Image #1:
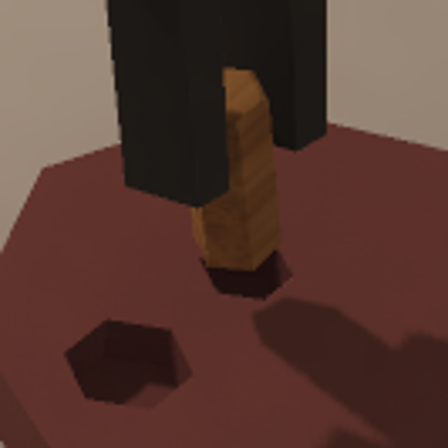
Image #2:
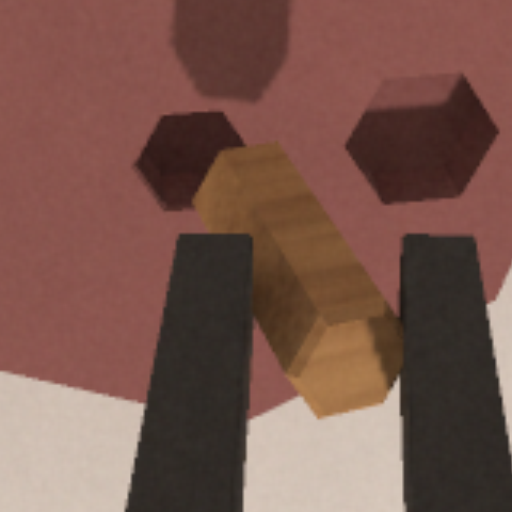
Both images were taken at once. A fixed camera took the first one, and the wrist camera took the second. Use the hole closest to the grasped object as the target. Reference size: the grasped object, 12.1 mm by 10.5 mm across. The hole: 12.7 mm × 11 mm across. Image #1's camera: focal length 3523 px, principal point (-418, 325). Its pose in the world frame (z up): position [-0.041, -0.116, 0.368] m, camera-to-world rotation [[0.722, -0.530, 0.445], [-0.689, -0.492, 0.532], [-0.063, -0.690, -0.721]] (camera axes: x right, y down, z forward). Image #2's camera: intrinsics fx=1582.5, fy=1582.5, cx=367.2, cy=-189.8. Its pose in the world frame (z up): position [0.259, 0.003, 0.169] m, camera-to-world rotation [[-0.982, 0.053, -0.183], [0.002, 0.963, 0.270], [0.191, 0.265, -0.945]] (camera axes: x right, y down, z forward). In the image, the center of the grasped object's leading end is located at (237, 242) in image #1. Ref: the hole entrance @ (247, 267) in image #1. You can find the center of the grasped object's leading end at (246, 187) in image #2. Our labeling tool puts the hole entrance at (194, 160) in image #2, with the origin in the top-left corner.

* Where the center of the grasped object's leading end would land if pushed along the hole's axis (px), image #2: (236, 146)
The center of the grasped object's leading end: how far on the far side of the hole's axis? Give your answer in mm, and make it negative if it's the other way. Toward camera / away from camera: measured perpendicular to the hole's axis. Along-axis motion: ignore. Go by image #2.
0
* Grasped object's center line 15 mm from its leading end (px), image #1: (230, 173)
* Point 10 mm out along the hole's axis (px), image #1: (252, 216)
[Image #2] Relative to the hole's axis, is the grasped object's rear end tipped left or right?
Right
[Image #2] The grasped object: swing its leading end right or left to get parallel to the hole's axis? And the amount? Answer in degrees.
Right, 10°
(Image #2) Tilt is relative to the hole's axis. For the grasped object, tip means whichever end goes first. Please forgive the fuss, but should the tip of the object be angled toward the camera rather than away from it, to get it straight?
No
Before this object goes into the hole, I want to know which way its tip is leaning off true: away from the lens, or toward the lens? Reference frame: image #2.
Toward the lens
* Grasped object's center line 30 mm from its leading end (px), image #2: (349, 356)
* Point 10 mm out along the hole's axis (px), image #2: (202, 206)
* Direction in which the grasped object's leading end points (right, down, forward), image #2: [-0.36, -0.27, 0.89]
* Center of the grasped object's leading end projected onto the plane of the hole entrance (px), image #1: (233, 288)
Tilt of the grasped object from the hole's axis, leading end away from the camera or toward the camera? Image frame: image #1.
Away
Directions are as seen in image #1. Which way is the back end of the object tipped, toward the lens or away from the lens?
Toward the lens
